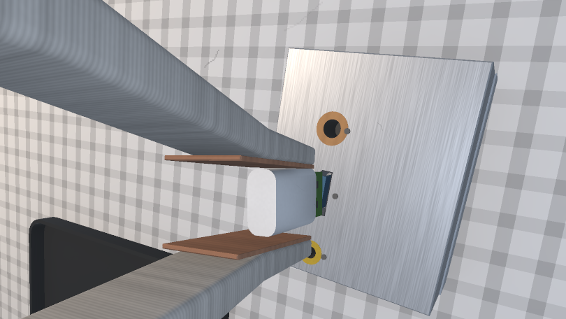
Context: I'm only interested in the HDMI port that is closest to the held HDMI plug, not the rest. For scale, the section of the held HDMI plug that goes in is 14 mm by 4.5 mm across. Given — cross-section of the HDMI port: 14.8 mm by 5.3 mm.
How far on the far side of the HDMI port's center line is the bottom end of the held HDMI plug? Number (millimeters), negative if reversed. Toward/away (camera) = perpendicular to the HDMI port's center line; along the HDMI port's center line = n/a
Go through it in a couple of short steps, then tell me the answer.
Leading end at (316, 193), HDMI port at (320, 192)
Gap along the axis ≈ 8.1 mm
Pushed straight in, it lands at (325, 190)
Its miss has a component of 5.3 px toward the camera
Scale that way ≈ 2.69 px/mm
Offset = 5.3 / 2.69 = 2.0 mm
So: -2.0
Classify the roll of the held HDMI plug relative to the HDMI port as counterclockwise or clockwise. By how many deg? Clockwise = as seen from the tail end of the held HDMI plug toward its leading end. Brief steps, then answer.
Across its leading end, its midline runs from (315, 214) to (316, 171)
Matched to the HDMI port, that would run from (312, 214) to (320, 172)
So it's rolled about 11° counterclockwise
So: 11° counterclockwise
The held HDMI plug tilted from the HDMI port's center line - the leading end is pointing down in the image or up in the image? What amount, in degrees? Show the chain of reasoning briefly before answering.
Leading end at (316, 193)
30 mm back along its center line: (268, 201)
If it were straight, that would be at (269, 205)
The difference has a component of 3.5 px up in the image
At about 3.87 px/mm, that's 3.5 / 3.87 = 0.9 mm
Its tail end leans asin(0.9 / 30) = 2° that way, so its leading end points down in the image
So: 2° down
